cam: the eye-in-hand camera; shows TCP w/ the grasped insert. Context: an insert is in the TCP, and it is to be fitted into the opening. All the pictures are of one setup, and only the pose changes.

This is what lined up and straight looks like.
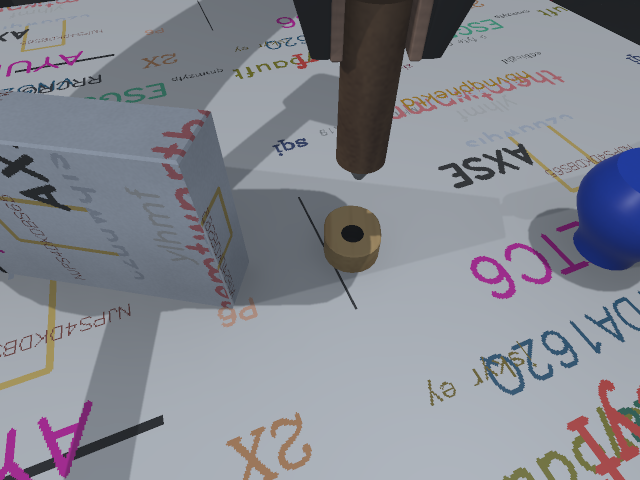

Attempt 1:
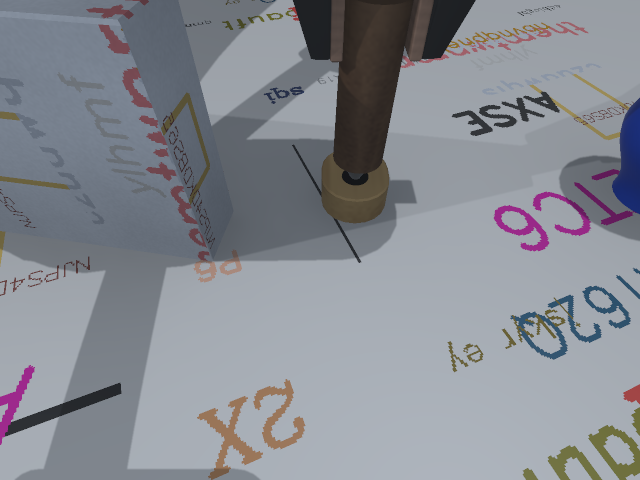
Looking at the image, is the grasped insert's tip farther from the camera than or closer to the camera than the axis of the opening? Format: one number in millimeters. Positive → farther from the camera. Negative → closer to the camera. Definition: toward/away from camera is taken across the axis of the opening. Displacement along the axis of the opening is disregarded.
-0.1

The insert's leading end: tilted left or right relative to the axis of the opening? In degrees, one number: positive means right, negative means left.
-1
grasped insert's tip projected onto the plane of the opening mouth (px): (355, 176)
